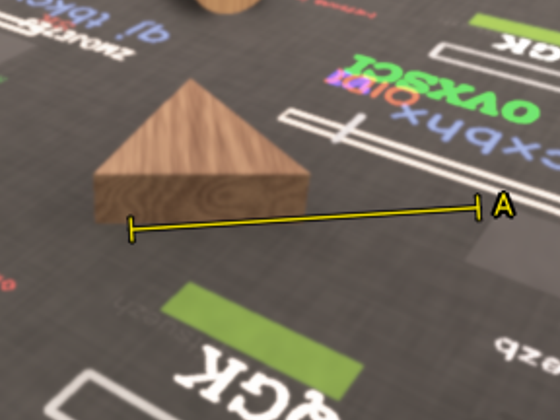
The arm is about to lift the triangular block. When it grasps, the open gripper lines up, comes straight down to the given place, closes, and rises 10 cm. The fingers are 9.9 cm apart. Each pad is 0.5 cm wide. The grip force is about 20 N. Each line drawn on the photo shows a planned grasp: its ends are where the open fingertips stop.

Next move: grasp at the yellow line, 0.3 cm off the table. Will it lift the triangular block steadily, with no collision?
No.
